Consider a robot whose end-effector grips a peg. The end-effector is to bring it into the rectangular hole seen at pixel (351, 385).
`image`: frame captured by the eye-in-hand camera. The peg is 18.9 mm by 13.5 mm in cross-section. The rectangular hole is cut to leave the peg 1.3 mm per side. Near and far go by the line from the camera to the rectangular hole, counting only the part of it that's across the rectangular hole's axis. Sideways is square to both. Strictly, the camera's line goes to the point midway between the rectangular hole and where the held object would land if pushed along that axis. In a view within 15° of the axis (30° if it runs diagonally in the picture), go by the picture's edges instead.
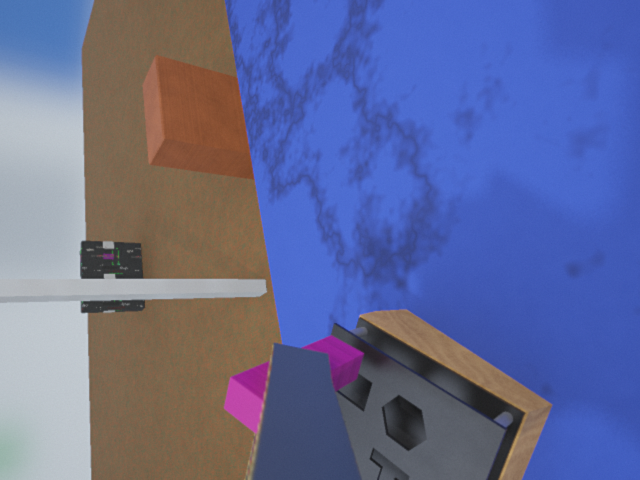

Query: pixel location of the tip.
(343, 356)
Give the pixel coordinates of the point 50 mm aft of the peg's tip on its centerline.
(272, 392)
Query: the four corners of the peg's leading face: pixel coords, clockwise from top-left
(331, 335), (364, 353), (356, 379), (324, 359)
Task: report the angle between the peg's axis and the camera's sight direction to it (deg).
37.6°
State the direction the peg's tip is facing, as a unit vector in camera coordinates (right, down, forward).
[0.59, -0.07, 0.81]
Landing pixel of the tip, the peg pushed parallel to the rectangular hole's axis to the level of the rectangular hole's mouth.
(356, 352)
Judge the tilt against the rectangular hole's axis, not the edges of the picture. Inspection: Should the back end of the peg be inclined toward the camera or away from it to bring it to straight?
The back end should be inclined 4.4° away from the camera.
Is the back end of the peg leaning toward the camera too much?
Yes
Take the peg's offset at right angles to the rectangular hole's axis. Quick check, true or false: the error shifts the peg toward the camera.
True
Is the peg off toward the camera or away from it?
toward
